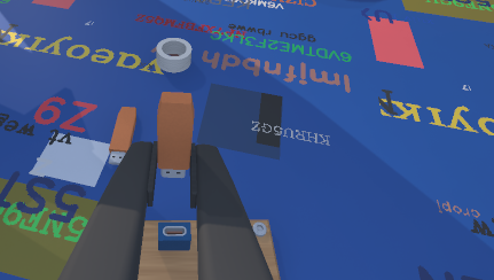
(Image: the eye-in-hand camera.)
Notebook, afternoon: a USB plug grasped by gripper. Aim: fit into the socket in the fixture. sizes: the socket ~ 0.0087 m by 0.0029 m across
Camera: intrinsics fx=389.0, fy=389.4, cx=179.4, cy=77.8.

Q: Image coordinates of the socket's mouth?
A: (174, 231)
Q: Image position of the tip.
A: (173, 175)
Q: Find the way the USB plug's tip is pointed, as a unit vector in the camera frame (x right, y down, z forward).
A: [-0.04, 0.74, 0.68]
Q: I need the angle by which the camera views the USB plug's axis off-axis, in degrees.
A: 34
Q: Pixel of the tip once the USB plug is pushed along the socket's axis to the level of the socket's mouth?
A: (170, 231)
